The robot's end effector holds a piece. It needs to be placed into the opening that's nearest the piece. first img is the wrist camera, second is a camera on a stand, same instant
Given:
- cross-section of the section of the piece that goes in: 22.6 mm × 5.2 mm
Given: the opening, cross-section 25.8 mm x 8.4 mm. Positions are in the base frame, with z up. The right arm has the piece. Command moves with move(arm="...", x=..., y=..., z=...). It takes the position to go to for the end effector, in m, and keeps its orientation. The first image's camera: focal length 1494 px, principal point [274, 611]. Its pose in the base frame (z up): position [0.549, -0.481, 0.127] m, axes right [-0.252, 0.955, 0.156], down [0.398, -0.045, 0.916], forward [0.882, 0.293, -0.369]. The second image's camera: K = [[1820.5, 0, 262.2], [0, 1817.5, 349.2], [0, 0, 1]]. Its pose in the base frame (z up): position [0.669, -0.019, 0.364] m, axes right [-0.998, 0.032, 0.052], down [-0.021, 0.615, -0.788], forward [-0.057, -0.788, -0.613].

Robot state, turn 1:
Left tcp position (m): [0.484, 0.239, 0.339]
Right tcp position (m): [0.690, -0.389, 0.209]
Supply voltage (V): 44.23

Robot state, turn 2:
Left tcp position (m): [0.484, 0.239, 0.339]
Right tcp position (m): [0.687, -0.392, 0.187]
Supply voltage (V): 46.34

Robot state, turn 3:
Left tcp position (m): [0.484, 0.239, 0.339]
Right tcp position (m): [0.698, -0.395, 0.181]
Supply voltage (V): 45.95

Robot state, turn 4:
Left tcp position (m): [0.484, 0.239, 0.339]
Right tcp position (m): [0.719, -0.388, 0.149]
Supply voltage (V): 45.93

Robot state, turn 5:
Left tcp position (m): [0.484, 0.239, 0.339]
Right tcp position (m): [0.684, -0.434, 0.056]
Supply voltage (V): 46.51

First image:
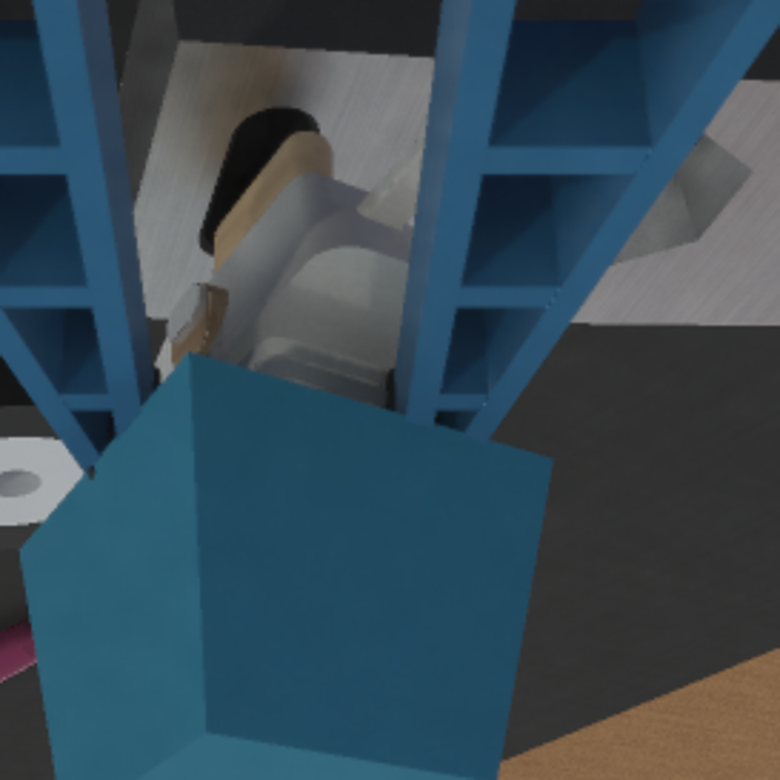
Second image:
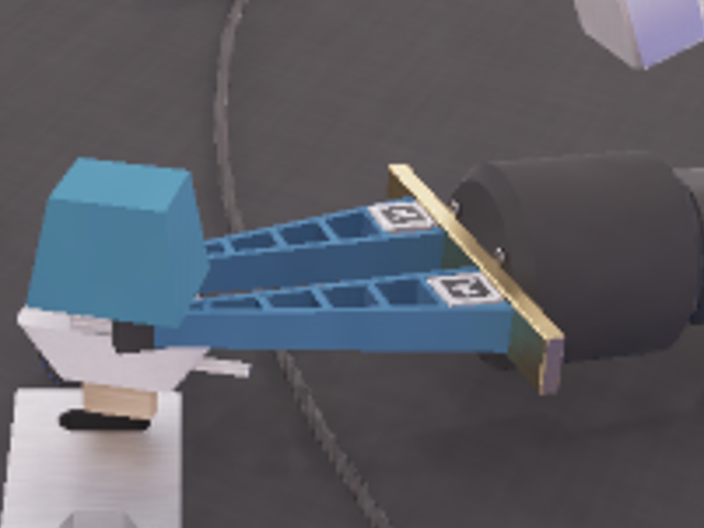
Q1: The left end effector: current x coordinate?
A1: 0.484 m
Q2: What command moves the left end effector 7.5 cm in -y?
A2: move(arm="left", x=0.484, y=0.164, z=0.339)
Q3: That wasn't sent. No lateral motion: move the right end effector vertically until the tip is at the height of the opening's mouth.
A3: move(arm="right", x=0.684, y=-0.434, z=0.052)
